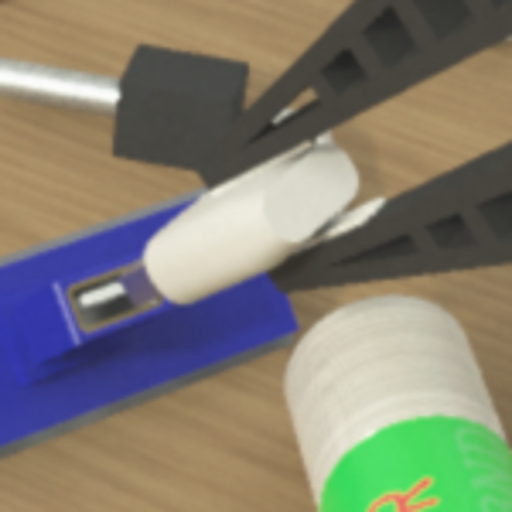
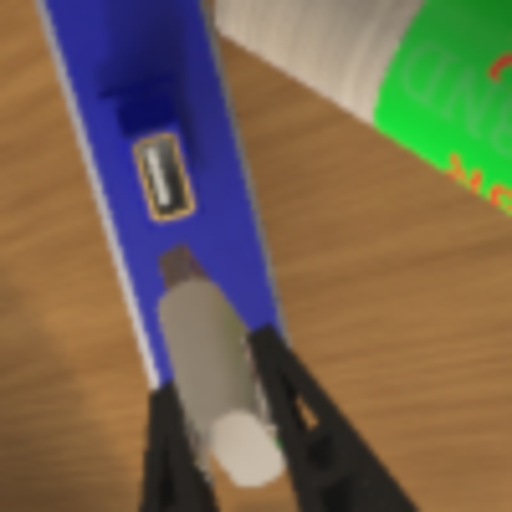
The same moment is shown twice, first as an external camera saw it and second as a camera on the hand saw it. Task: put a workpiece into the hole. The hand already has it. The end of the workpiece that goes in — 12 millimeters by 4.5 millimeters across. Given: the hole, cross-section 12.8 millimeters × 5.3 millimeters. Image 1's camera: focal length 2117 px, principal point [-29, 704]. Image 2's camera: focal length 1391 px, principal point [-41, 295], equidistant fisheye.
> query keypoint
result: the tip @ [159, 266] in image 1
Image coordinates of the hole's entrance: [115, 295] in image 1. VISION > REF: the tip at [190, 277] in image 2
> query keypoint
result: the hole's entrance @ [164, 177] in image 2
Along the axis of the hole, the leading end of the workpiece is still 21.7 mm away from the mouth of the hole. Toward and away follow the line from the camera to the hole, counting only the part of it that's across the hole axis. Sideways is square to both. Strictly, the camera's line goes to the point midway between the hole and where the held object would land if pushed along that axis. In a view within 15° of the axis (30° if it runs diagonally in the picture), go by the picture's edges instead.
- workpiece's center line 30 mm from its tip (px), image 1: [273, 210]

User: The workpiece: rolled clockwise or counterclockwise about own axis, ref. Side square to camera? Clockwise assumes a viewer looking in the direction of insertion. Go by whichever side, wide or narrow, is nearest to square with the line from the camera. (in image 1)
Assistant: counterclockwise

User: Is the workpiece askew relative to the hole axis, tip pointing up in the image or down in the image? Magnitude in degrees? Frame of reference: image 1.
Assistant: up, 0.3°
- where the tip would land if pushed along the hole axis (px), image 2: [170, 212]
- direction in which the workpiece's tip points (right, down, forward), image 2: [-0.04, -0.55, 0.83]

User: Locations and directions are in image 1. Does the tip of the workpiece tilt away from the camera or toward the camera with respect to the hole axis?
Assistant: away
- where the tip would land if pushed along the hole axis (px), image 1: [78, 306]

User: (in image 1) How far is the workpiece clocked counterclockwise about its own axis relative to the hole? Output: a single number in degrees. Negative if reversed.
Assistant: 17.7

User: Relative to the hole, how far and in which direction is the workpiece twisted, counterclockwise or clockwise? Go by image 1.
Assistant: It's twisted 17.7° counterclockwise.
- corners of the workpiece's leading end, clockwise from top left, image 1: [115, 279], [182, 223], [203, 252], [136, 308]
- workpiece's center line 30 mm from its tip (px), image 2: [231, 407]

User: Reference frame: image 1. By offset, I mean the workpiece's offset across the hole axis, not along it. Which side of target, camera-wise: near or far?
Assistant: Near.

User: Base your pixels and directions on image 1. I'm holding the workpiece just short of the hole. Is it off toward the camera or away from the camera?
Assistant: It's off toward the camera.
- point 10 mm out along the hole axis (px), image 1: [152, 277]
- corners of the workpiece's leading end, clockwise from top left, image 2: [155, 256], [183, 240], [224, 297], [197, 312]
